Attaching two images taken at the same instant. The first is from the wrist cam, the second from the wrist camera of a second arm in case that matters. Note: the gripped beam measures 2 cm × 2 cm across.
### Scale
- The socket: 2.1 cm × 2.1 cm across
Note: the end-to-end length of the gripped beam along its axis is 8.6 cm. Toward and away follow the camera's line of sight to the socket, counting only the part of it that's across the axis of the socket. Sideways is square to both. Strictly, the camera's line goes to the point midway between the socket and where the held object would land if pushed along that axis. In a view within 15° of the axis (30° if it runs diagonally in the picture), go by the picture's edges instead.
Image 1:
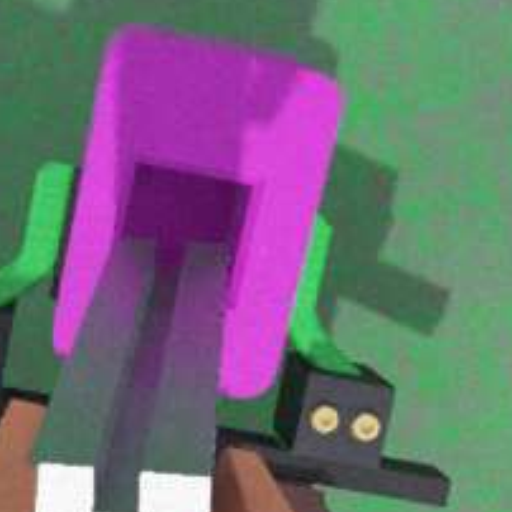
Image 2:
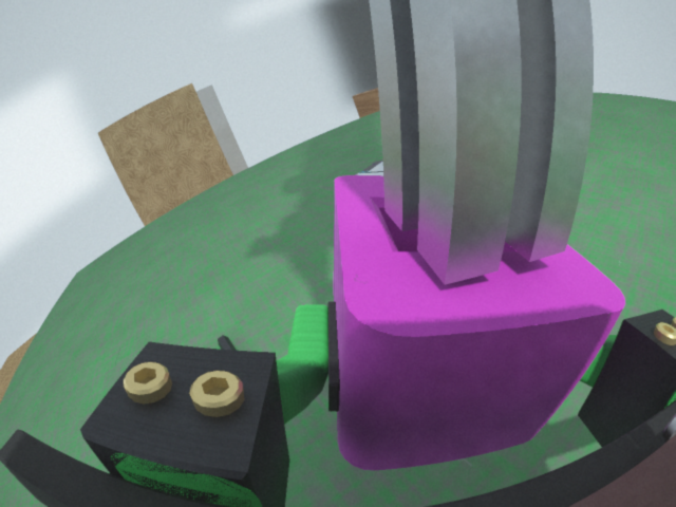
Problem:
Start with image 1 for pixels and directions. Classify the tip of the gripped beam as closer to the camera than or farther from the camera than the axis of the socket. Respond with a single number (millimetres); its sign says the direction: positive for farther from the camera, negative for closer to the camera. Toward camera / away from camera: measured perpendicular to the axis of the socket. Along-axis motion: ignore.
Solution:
9.7

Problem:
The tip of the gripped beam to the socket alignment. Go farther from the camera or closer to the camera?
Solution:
closer

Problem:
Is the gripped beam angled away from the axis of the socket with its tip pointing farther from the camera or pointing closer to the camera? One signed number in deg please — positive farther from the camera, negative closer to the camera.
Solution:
-1

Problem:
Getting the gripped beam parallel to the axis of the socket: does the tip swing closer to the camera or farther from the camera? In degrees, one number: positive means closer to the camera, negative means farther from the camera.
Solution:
-1

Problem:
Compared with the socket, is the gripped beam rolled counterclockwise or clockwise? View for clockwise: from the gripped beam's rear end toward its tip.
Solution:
counterclockwise

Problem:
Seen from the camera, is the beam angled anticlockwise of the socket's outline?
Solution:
Yes

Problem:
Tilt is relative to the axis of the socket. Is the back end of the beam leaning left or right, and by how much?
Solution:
Left, 7°

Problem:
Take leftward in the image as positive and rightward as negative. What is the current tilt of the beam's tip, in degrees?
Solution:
-7°

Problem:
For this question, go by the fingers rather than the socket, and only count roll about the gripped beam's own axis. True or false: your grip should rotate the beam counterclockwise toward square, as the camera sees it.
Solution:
False

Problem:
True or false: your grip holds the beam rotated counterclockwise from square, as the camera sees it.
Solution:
True

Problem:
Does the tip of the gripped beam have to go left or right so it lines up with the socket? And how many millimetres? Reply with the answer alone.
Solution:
right, 4.7 mm
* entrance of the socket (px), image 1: (183, 232)
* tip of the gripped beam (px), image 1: (169, 294)
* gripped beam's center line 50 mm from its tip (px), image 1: (143, 414)
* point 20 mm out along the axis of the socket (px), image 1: (191, 262)
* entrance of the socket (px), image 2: (445, 219)
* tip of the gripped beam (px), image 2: (471, 228)
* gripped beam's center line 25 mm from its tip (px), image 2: (478, 44)
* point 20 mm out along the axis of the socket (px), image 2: (458, 105)
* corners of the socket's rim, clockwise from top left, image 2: (379, 199), (472, 203), (524, 247), (402, 246)
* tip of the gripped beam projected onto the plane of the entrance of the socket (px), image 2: (467, 247)
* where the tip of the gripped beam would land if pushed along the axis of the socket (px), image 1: (168, 289)

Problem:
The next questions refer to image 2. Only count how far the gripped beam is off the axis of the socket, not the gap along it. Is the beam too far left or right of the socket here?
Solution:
right
